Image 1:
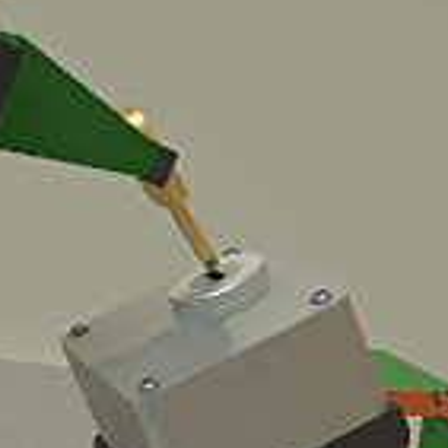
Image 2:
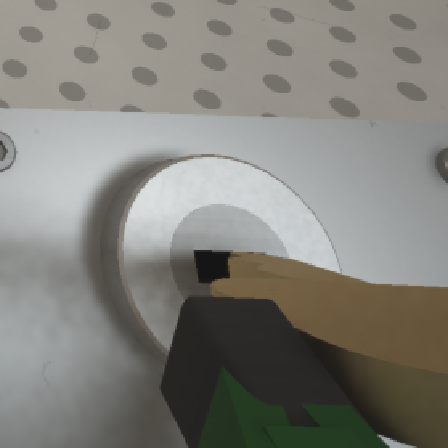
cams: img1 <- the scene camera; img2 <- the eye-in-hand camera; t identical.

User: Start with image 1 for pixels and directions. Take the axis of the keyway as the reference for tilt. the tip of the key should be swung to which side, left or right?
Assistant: left
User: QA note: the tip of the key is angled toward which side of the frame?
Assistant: Right
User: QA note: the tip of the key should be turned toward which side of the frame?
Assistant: Left
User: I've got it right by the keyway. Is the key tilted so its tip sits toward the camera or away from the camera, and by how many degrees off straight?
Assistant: Tip toward the camera, 4°
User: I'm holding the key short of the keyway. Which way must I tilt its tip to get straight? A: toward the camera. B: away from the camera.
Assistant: B
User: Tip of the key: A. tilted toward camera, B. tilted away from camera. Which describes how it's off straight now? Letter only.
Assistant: A
